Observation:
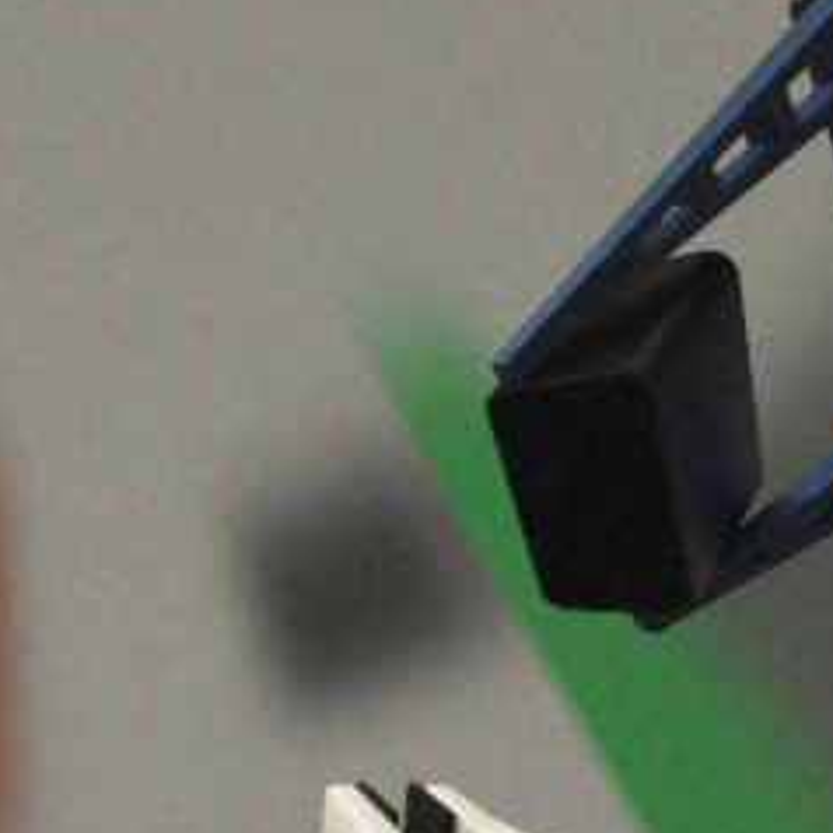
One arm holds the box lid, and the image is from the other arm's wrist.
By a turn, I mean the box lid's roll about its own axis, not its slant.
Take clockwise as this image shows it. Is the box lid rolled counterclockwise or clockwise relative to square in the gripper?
clockwise
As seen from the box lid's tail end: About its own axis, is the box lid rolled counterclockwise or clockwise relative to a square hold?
counterclockwise
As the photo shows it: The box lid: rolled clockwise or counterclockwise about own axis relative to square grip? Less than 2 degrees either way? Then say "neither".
clockwise
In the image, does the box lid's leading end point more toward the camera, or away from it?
toward
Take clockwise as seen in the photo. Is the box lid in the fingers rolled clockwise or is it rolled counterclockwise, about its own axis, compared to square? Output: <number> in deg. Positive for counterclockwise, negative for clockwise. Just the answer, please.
-13.6
